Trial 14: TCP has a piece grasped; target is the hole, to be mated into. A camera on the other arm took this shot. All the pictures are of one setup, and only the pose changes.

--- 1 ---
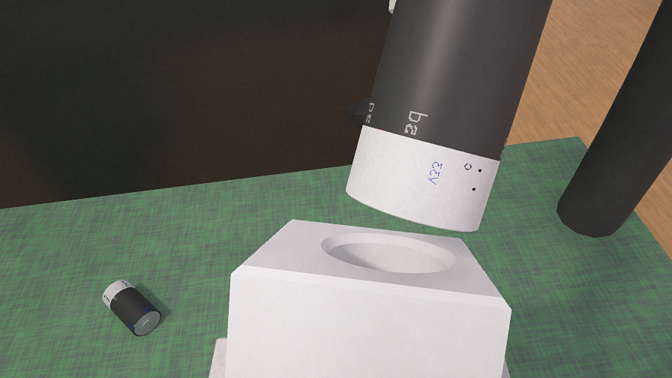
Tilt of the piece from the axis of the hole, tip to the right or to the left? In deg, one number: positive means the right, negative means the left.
-10
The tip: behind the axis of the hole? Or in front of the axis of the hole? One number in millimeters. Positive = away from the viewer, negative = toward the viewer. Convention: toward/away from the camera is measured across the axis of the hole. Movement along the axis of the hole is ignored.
-12
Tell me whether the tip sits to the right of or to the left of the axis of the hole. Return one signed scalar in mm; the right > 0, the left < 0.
4
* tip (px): [410, 208]

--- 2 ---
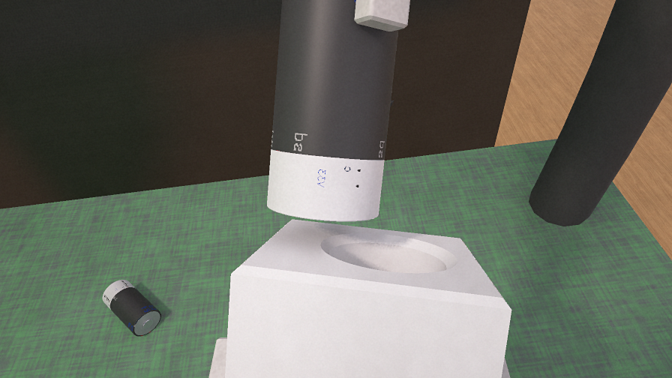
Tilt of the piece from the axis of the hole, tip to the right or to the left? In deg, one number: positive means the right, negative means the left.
0
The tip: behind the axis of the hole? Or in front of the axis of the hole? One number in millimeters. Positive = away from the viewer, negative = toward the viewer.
4
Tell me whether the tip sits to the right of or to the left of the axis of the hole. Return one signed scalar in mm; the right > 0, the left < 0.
-16
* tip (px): [322, 210]

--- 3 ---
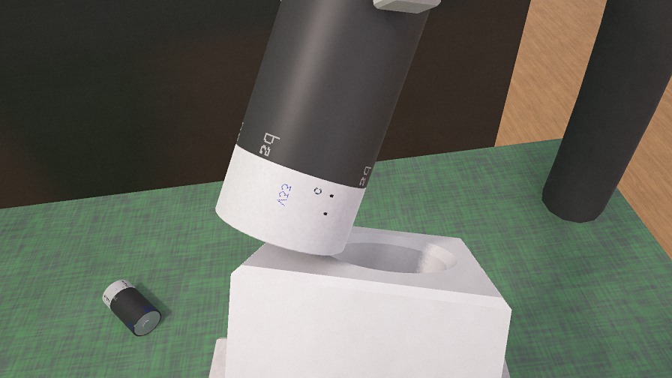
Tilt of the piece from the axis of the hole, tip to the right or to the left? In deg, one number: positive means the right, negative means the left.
-14
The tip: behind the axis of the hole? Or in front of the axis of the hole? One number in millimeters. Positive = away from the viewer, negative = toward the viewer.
-13
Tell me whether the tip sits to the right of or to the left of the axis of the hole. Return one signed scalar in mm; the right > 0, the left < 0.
-23
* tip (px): [280, 228]

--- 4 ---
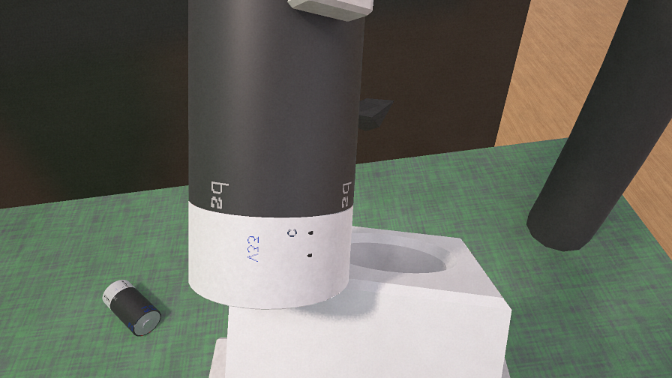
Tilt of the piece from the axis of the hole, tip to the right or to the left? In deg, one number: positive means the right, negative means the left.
2
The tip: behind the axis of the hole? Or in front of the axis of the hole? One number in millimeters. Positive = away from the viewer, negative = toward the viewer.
-26
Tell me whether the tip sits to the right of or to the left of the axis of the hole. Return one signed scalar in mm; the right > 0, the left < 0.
-22
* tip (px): [270, 276]
